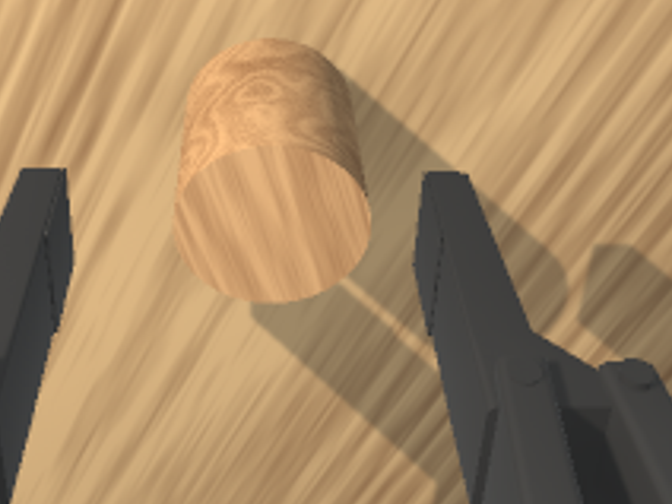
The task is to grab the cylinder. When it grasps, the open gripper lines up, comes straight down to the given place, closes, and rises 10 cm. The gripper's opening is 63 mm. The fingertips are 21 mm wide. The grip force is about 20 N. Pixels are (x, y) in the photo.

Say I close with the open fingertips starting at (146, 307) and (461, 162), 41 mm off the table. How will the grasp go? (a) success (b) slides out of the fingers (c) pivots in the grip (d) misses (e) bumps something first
d
